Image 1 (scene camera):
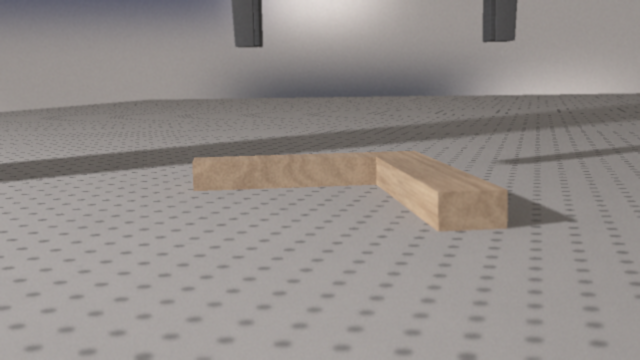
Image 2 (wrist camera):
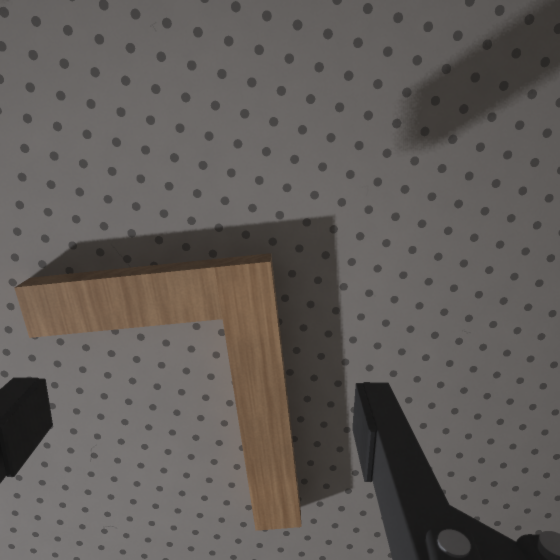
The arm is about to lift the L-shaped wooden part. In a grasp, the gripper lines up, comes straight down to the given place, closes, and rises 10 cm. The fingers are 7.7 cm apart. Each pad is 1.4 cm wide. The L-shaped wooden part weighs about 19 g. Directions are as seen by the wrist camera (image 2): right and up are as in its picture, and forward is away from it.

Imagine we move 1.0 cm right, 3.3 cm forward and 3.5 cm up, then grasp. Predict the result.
A finger hits the L-shaped wooden part on the way in.

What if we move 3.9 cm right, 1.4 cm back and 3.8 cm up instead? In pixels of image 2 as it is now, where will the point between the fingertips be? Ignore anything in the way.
(366, 249)

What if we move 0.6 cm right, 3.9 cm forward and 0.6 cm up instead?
(238, 355)

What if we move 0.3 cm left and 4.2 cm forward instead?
(213, 372)

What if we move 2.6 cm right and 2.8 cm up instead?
(304, 293)
